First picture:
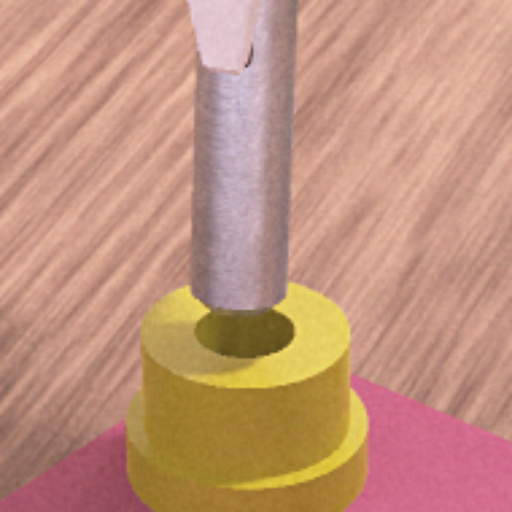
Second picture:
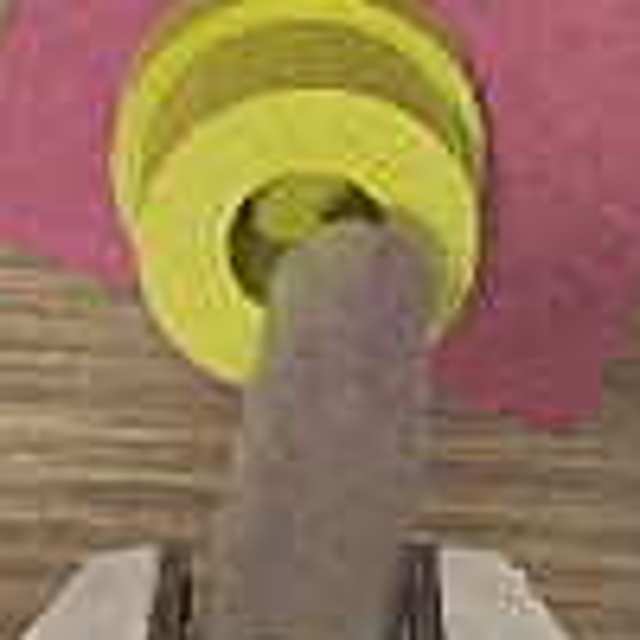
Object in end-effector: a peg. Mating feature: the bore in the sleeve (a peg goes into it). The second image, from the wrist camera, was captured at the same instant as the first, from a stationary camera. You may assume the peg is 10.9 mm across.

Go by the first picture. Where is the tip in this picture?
[238, 302]
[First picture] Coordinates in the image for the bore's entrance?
[244, 331]
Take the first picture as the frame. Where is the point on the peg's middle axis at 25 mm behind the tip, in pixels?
[244, 91]
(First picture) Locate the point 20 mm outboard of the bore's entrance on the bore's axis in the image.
[243, 177]
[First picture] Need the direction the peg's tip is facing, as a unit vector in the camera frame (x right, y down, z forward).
[0.02, 0.95, 0.31]
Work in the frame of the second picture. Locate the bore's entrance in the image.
[308, 245]
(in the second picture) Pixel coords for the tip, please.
[355, 284]
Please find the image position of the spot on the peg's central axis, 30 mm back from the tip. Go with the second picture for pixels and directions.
[310, 566]
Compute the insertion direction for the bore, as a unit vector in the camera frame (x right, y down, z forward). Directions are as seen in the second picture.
[-0.07, -0.28, 0.96]
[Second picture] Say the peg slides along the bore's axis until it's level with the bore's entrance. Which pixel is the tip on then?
[349, 243]
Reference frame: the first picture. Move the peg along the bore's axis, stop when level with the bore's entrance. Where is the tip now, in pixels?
[238, 344]
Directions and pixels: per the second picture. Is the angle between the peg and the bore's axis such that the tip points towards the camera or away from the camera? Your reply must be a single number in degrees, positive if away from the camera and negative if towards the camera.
1.0
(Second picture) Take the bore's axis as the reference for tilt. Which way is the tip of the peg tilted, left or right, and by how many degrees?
Right, 8.7 degrees
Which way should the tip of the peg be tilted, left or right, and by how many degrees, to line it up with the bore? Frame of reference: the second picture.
Left, 8.7 degrees
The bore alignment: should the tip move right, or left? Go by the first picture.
right
